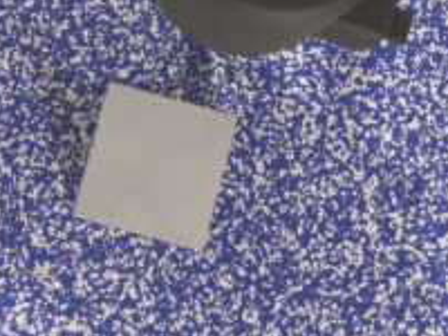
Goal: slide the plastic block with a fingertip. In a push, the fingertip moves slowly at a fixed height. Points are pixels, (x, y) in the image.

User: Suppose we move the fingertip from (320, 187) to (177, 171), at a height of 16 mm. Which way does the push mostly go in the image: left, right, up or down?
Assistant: left

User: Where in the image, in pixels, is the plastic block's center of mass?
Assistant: (151, 168)

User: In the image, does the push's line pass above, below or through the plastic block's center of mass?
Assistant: Through it

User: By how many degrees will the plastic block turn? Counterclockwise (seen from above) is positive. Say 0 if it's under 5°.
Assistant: 0
